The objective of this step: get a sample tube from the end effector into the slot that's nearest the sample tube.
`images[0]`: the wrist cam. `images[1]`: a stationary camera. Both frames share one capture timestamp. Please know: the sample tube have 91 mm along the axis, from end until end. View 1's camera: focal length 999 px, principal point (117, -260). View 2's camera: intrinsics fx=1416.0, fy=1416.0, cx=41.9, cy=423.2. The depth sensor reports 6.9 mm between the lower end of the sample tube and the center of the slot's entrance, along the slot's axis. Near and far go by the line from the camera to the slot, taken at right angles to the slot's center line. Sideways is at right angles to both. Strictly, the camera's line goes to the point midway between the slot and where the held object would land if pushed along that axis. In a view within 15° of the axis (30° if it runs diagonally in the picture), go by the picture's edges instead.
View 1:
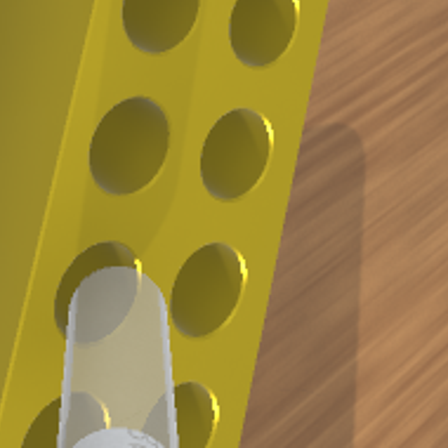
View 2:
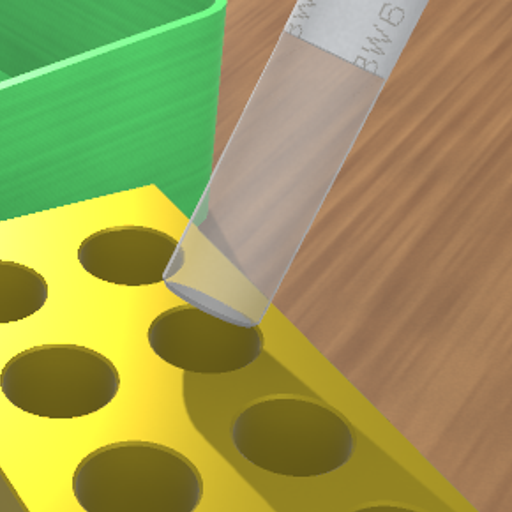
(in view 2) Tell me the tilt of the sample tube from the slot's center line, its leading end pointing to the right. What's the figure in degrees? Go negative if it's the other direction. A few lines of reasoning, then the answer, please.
Leading end at (208, 304)
50 mm back along its center line: (349, 25)
If it were straight, that would be at (235, 26)
The difference has a component of 119.5 px to the right
At about 6.62 px/mm, that's 119.5 / 6.62 = 18.1 mm
Its rear end leans asin(18.1 / 50) = 21° that way, so its leading end points to the left
So: -21

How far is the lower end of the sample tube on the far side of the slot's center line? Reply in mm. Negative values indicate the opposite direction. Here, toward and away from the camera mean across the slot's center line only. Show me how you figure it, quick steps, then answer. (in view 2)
View 2: leading end at (208, 304), slot at (205, 337)
View 1: leading end at (117, 312), slot at (99, 293)
Let g be the gap along the axis, d the offset away from view 2's camera, and s the offset to the right in view 2
s ≈ 0.0 mm
In view 2 it looks 5.6 mm out along the axis: 0.8 g + 0.6 d = 5.6
In view 1 it looks 0.2 mm across the axis (down is positive): 1.0 d - 0.02 s = 0.2
Solving: g = 6.8 mm, d = 0.2 mm
So: 0.2

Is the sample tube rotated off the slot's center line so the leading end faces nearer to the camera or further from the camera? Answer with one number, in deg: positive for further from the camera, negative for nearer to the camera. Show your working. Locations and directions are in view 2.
If it were straight, the sample tube would be seen about 54° from end-on
It's seen about 80° from end-on
Its rear end leans 80 - 54 = 26° further from the camera, so its leading end points nearer to the camera
So: -26
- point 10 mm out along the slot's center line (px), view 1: (127, 319)
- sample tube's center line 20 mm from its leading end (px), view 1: (117, 380)
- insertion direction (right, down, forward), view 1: [-0.54, -0.01, 0.84]
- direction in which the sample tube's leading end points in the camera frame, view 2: [-0.42, 0.86, 0.29]
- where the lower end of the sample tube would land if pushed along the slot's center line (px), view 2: (205, 336)
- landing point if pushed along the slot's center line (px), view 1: (98, 294)
